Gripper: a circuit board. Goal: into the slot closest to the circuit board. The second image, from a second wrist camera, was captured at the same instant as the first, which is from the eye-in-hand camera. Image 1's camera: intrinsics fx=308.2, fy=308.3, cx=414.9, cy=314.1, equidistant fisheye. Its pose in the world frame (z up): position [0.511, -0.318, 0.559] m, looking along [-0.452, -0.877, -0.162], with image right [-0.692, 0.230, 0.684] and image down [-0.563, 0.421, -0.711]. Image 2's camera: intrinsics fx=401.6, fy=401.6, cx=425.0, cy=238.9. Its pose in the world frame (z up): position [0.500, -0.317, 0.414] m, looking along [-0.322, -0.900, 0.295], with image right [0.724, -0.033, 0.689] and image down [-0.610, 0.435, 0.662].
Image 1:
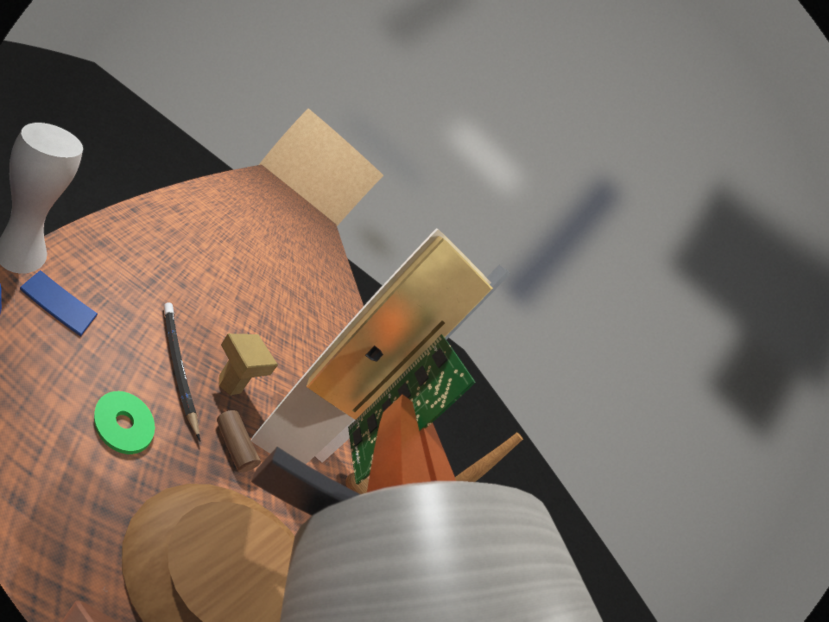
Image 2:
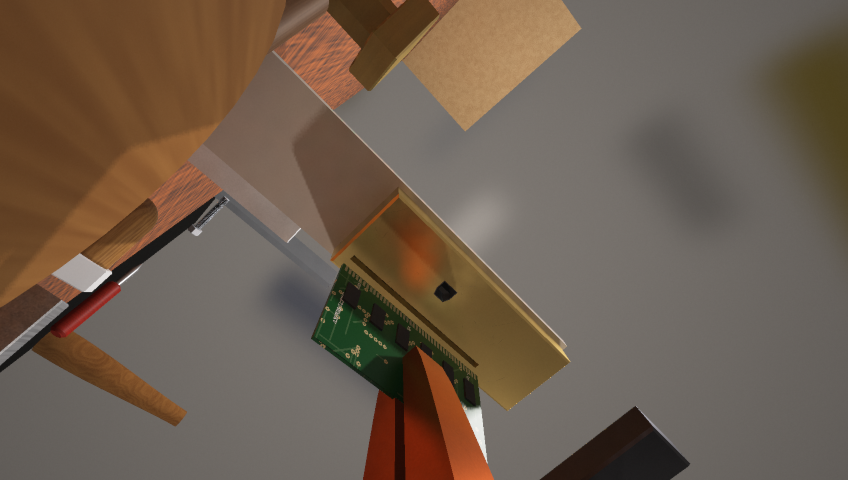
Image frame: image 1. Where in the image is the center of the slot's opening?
(395, 370)

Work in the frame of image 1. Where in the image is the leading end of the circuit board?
(392, 384)

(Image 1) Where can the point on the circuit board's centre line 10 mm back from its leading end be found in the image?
(395, 395)

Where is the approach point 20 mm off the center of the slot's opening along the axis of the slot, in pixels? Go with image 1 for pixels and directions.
(397, 387)

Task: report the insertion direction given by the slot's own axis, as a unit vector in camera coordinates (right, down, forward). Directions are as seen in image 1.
[-0.12, -0.33, 0.93]

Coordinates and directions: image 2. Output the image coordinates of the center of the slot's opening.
(418, 315)

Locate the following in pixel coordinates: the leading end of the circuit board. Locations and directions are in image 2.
(414, 324)

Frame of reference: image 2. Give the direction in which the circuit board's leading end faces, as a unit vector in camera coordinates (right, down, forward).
[0.03, -0.45, 0.89]

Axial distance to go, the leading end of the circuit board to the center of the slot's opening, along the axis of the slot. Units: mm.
13 mm

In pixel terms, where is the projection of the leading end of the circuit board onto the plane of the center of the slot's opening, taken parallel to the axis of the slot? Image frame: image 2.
(413, 309)

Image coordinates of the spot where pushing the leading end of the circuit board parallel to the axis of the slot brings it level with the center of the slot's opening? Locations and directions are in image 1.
(391, 374)

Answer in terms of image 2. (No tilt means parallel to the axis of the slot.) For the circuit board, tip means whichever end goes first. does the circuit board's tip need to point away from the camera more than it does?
yes

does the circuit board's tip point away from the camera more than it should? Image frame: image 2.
no

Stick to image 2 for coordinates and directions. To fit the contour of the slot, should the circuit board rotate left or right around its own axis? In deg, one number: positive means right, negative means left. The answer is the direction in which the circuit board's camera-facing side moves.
0

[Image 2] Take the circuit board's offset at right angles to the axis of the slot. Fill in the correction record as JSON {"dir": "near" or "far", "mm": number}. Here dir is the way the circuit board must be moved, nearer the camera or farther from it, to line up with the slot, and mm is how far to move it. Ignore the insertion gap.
{"dir": "far", "mm": 3}

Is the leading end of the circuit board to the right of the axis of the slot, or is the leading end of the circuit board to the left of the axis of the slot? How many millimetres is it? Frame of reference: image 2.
left, 2 mm

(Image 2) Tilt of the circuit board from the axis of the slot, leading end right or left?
right

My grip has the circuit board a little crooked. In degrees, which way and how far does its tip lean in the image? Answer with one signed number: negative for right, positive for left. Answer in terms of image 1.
7°

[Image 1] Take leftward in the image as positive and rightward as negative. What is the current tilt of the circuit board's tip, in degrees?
7°
